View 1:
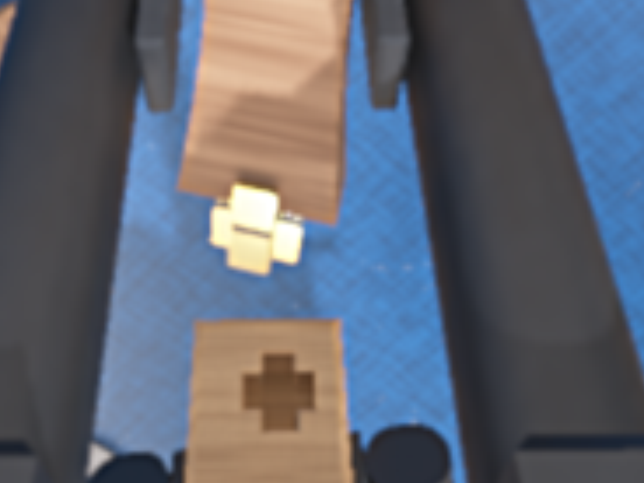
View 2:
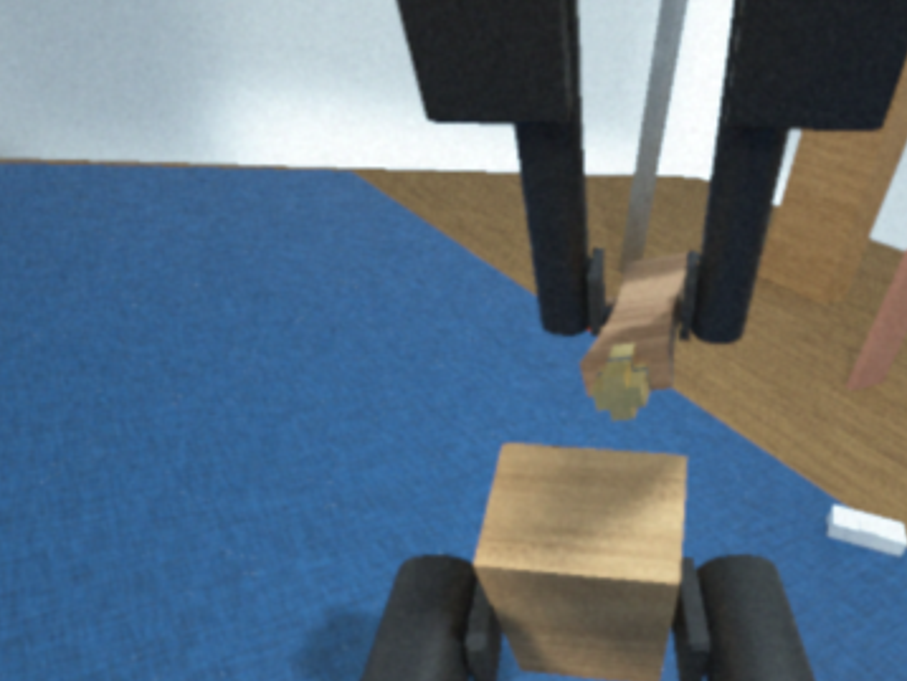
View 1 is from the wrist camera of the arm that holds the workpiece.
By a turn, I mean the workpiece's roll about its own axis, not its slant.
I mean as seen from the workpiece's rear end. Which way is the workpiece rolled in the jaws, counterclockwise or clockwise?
Clockwise
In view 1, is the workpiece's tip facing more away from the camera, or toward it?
Away
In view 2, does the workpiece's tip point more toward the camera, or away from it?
Toward
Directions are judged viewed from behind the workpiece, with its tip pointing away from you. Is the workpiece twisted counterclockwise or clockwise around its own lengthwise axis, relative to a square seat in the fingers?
Clockwise
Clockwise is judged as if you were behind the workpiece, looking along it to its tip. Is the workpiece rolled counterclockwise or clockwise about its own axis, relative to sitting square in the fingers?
Clockwise
